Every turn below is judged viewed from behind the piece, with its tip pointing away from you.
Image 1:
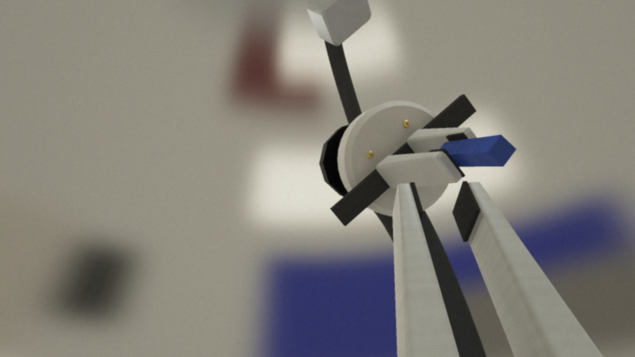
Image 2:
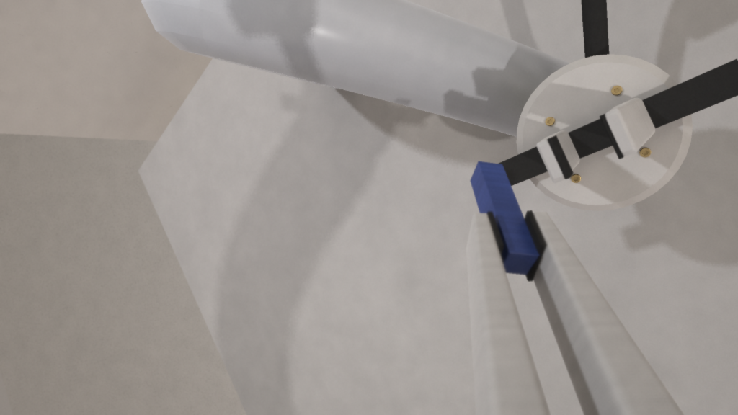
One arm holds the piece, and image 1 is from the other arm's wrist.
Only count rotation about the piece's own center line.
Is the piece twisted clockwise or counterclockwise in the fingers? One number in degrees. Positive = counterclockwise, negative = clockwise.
-11
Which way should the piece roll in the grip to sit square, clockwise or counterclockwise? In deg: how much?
Counterclockwise, 11 degrees
